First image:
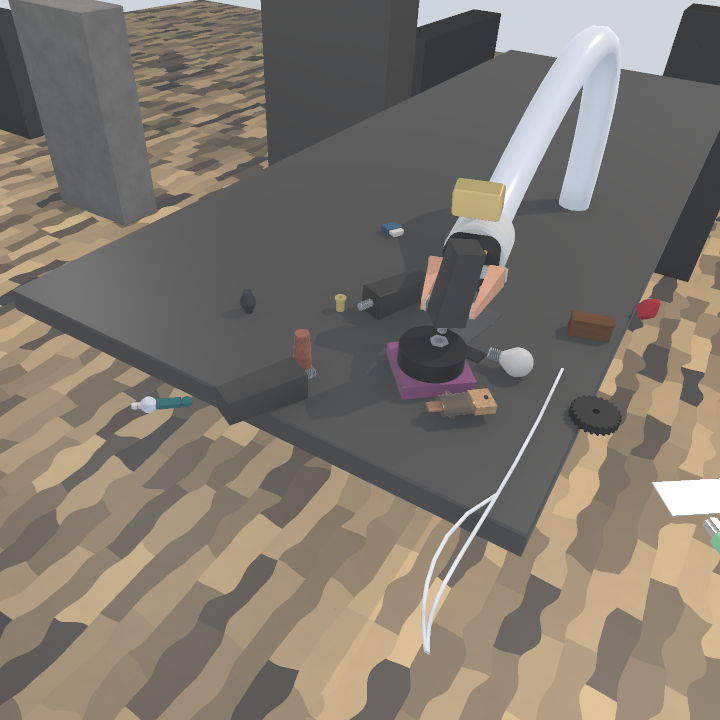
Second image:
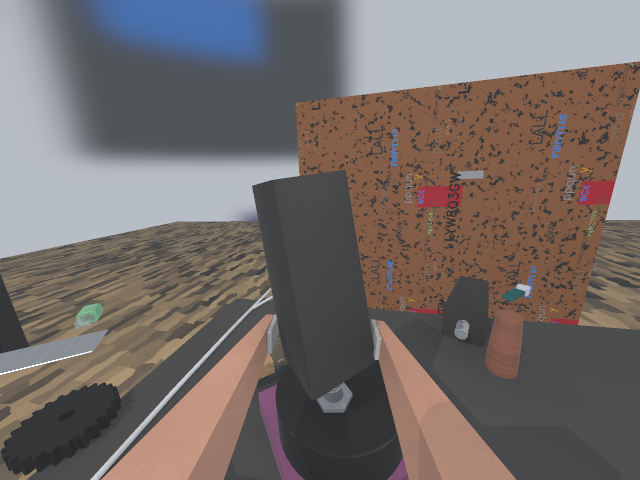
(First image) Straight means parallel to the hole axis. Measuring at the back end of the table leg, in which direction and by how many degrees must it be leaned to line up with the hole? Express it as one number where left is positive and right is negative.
+7°
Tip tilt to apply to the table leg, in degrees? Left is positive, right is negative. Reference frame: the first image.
-7°
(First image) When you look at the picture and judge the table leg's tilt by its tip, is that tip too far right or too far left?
The tip is too far left.
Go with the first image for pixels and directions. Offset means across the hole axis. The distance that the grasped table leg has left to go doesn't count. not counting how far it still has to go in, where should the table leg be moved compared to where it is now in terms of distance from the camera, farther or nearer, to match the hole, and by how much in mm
nearer, 3.8 mm
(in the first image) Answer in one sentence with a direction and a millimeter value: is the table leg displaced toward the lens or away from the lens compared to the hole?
It is displaced 3.8 mm away from the lens.
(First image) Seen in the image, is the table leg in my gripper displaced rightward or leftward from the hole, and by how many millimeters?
Rightward, 1.0 mm
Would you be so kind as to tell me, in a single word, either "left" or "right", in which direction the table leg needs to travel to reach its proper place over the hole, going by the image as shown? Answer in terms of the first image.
left
